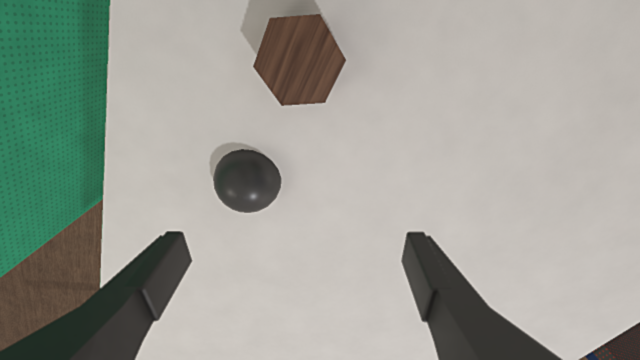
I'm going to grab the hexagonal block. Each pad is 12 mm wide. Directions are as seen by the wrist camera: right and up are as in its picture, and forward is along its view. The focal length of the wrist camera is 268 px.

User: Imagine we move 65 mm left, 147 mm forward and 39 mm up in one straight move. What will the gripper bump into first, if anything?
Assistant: Nothing

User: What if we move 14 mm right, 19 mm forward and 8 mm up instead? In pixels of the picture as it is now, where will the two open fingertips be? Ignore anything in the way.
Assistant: [241, 218] and [422, 218]

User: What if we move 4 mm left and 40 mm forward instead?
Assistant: [218, 227] and [372, 227]

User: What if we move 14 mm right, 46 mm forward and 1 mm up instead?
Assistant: [254, 224] and [402, 224]

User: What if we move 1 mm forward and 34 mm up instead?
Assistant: [190, 155] and [402, 155]
